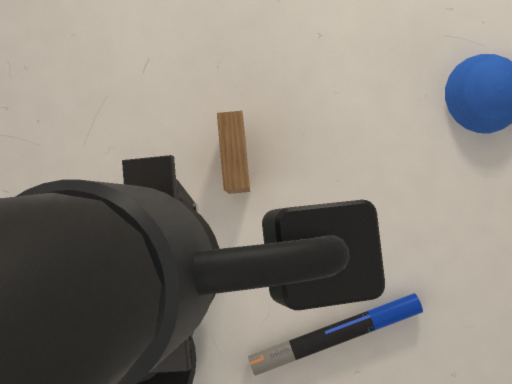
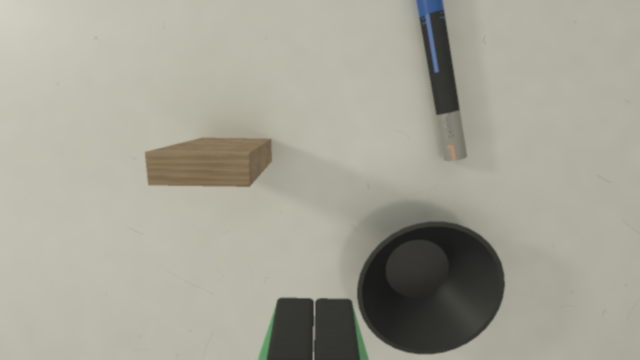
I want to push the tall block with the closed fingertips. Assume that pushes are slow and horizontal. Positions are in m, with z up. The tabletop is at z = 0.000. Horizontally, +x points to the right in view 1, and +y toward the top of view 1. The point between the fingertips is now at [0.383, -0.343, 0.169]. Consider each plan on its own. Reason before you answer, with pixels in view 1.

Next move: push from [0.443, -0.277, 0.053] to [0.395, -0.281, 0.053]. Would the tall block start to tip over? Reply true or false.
Center of mass: [235, 155]
Path: [293, 148] to [227, 154]
The push is 0.053 m up, and the edge of the base is 0.009 m past the center of mass.
Tipping takes table friction over about 0.2, and most tables have more.
Answer: true

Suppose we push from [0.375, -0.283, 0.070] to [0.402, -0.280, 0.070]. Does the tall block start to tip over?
Center of mass: [235, 155]
Path: [196, 154] to [236, 150]
The push is 0.070 m up, and the edge of the base is 0.009 m past the center of mass.
Tipping takes table friction over about 0.1, and most tables have more.
Answer: Yes
